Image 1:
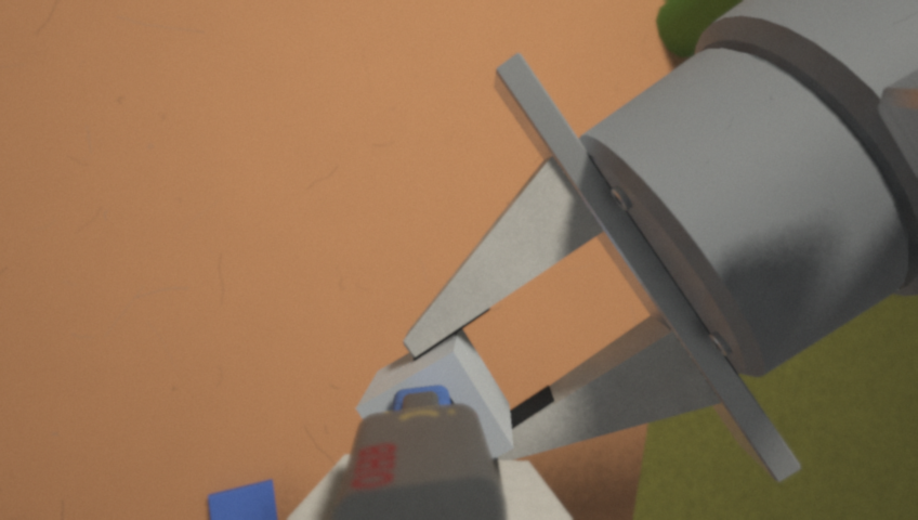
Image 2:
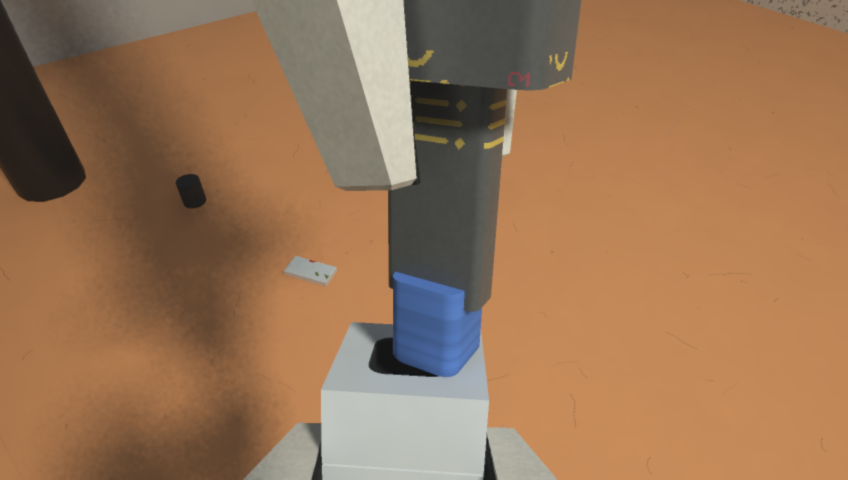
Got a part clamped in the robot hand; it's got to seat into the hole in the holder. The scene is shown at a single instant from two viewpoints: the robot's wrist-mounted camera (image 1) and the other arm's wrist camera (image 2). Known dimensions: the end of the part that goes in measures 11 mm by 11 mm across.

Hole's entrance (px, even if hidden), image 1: x=434, y=428
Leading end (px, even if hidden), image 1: x=423, y=413
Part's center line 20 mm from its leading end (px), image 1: x=424, y=453
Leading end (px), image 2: x=436, y=351
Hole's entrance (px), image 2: x=410, y=355
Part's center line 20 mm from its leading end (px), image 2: x=441, y=231
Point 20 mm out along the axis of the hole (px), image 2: x=414, y=231
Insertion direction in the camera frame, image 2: [-0.04, 0.97, 0.26]
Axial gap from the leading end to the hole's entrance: 1 mm
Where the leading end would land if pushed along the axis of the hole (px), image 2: x=436, y=357
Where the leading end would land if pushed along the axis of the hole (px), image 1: x=423, y=411
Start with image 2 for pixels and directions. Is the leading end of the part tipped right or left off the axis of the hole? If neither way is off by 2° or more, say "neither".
neither
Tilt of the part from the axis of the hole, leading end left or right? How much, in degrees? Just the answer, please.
1° right
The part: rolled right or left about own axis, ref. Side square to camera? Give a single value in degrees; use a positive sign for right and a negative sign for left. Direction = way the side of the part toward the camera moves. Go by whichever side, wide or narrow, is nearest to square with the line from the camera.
-27
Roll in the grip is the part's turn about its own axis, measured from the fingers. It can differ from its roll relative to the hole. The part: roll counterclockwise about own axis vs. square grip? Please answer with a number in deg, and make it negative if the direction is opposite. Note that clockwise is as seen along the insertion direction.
8
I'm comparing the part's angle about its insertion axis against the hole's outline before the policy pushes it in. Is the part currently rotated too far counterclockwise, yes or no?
No.
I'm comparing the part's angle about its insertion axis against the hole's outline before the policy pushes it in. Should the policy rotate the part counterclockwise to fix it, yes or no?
Yes.
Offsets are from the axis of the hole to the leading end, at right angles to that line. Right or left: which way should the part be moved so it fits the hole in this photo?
left
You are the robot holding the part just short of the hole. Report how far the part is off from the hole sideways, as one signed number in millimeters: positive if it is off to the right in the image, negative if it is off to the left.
+4 mm
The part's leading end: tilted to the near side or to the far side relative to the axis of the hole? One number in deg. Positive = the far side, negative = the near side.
8
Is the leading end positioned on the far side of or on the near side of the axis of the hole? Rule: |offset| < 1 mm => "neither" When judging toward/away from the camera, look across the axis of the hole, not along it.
neither
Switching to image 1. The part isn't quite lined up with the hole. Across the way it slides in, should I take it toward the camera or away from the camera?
away
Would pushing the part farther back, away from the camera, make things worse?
No
